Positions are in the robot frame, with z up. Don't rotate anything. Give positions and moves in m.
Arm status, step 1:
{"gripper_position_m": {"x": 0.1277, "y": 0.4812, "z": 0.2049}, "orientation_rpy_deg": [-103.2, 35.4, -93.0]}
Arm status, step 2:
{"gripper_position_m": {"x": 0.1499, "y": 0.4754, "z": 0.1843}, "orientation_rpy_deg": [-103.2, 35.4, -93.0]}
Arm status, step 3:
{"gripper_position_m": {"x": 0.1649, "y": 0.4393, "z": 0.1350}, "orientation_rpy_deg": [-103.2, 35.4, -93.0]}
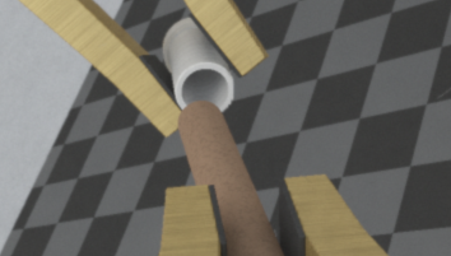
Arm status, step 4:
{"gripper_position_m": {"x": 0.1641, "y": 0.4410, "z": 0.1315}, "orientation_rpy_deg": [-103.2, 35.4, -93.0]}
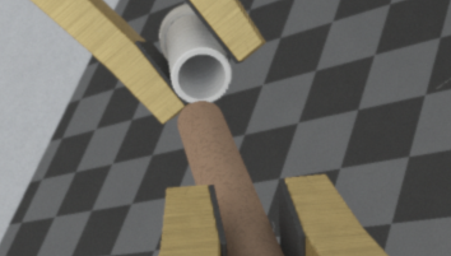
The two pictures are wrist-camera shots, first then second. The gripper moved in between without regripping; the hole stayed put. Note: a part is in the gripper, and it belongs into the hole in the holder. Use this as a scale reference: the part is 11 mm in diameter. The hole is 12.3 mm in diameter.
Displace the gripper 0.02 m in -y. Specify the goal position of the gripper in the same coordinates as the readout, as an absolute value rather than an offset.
{"x": 0.1641, "y": 0.4210, "z": 0.1315}
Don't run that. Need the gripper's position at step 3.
{"x": 0.1649, "y": 0.4393, "z": 0.1350}
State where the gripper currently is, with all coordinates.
{"x": 0.1641, "y": 0.4410, "z": 0.1315}
